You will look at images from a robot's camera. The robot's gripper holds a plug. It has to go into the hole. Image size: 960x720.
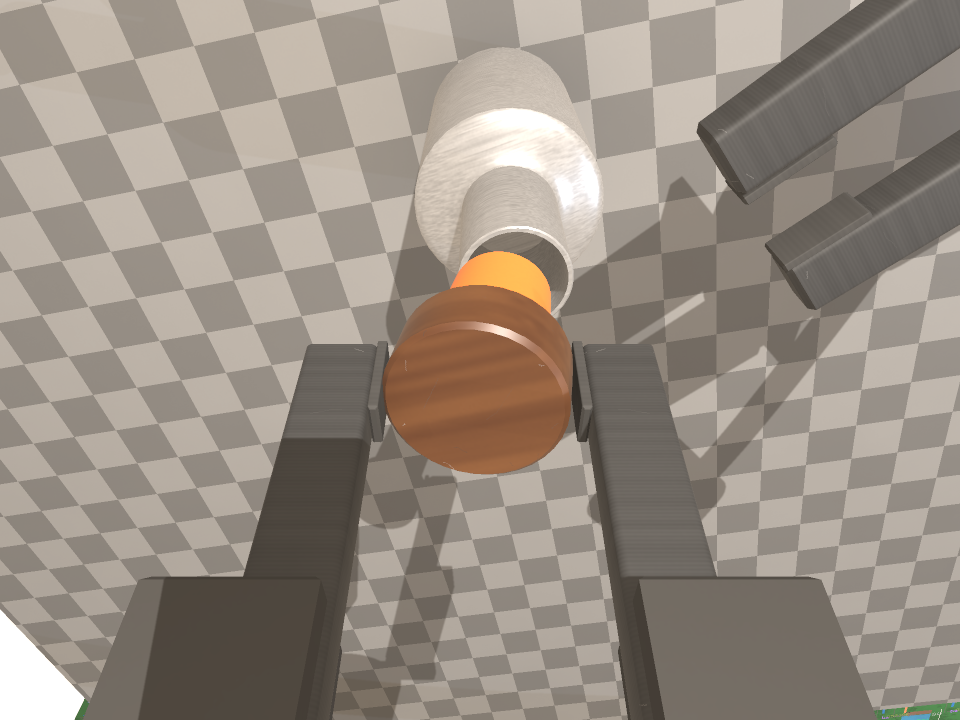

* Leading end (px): x=501, y=297
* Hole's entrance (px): x=515, y=280
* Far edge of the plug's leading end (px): x=504, y=339
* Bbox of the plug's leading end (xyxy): [452, 251, 550, 338]
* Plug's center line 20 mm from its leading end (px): x=489, y=343
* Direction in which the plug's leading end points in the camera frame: [0.14, -0.55, 0.82]
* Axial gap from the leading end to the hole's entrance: 8.4 mm
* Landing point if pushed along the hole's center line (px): x=500, y=280
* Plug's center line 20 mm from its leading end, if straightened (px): x=503, y=344
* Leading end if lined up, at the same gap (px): x=517, y=297
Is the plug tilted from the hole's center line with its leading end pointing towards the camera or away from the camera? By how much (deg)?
1° away
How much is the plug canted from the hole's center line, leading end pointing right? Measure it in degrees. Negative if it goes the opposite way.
8
